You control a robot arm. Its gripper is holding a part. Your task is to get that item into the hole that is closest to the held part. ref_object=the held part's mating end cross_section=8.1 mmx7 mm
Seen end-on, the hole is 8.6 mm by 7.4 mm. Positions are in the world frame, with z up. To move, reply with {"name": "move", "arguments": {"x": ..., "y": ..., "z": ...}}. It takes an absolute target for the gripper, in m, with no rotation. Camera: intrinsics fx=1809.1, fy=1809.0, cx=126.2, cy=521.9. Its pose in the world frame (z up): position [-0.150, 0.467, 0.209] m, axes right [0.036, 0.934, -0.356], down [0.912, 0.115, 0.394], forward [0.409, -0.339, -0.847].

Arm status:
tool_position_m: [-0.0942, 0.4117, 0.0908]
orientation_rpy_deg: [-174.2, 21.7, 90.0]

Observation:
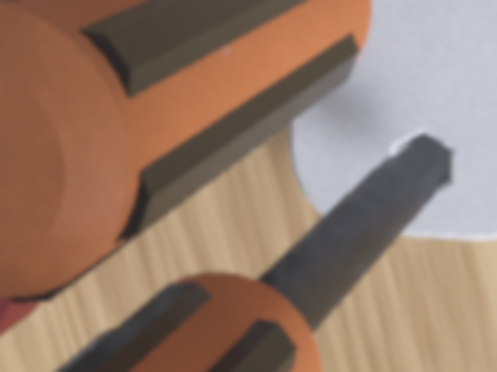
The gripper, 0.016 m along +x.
{"name": "move", "arguments": {"x": -0.0782, "y": 0.4117, "z": 0.0908}}
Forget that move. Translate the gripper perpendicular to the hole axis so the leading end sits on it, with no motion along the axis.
{"name": "move", "arguments": {"x": -0.0942, "y": 0.4117, "z": 0.0908}}
